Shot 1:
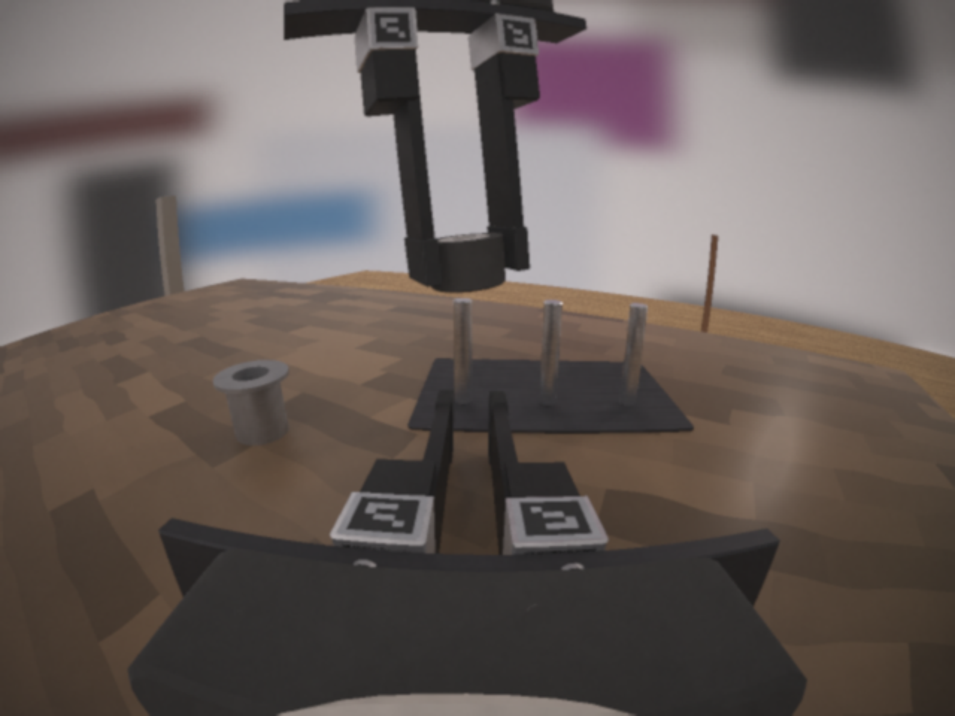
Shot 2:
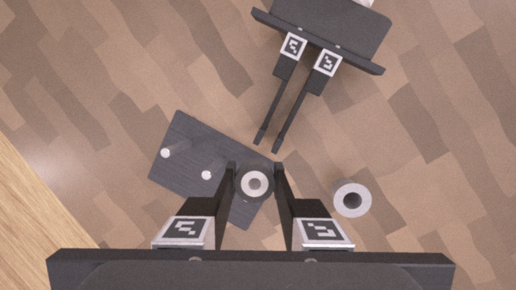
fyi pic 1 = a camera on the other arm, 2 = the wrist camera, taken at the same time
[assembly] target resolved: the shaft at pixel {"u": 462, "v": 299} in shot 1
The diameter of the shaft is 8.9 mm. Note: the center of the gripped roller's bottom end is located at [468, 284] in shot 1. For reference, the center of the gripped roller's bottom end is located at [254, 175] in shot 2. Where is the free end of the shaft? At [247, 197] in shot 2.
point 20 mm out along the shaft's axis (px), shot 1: [462, 257]
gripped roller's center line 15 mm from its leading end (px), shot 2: [254, 182]
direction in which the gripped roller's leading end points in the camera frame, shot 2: [-0.01, -0.19, 0.98]
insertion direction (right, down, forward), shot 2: [0.10, -0.19, 0.98]
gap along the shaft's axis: 11.8 mm
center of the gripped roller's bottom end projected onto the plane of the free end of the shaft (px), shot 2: [256, 171]
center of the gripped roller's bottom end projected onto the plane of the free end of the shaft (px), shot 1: [468, 312]

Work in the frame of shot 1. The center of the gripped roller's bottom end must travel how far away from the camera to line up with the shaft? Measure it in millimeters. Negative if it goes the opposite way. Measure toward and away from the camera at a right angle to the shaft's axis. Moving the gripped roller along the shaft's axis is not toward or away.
26.6

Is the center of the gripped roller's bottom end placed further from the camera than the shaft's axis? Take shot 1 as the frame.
no

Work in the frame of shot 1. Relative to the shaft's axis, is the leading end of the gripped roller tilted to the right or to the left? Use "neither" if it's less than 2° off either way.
right

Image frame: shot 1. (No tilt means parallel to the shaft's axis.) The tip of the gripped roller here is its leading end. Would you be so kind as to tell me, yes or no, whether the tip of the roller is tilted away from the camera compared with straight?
Yes

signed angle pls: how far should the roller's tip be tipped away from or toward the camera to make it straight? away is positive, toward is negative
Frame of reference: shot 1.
-2°

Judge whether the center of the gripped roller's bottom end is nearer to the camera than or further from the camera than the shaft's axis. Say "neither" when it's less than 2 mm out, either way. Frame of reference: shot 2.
nearer
